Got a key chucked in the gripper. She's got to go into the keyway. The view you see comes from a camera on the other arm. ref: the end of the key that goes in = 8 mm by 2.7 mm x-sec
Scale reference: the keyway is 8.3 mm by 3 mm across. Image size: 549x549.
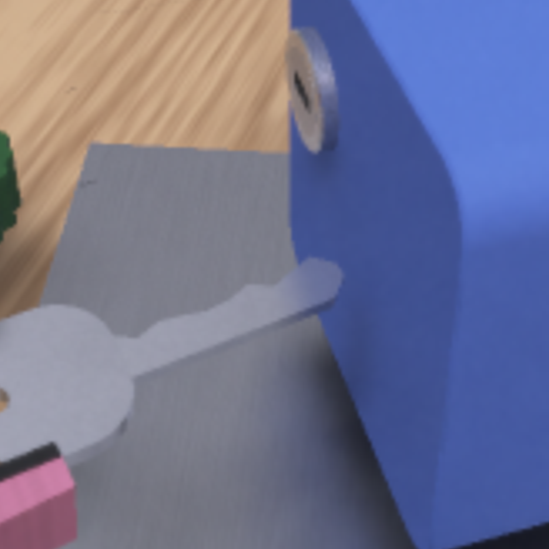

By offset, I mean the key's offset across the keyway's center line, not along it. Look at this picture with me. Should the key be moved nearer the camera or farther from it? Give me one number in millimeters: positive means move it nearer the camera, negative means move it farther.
-6.7 mm

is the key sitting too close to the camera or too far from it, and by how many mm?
too close to the camera, 6.7 mm

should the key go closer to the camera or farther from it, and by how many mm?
farther from the camera, 6.7 mm

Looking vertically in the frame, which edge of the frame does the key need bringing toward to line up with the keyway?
The top edge

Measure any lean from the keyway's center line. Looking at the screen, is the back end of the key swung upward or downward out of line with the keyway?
downward

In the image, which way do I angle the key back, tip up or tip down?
Tip down

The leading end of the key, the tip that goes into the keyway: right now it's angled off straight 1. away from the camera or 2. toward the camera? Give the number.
1

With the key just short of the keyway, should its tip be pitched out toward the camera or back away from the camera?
Out toward the camera
